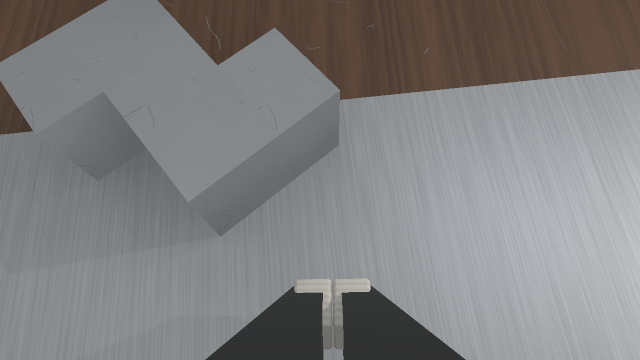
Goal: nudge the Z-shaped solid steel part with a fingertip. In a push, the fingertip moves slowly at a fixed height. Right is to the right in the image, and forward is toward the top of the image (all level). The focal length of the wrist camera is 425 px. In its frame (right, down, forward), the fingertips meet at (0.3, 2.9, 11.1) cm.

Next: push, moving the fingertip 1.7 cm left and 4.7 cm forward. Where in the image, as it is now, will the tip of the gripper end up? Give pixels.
(273, 132)

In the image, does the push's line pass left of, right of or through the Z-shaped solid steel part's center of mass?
Right of it

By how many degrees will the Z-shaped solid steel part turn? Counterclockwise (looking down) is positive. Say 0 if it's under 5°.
11

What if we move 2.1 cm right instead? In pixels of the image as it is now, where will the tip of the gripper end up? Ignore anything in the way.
(413, 289)
